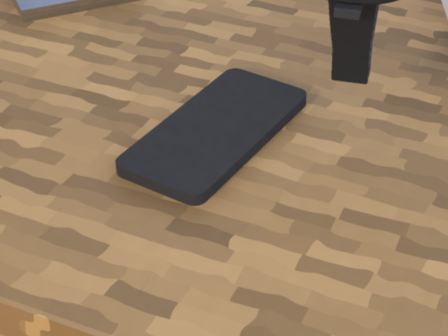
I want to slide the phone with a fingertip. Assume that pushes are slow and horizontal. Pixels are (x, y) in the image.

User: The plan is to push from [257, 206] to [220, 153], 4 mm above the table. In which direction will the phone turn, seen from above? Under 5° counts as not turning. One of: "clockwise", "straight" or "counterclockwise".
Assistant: clockwise
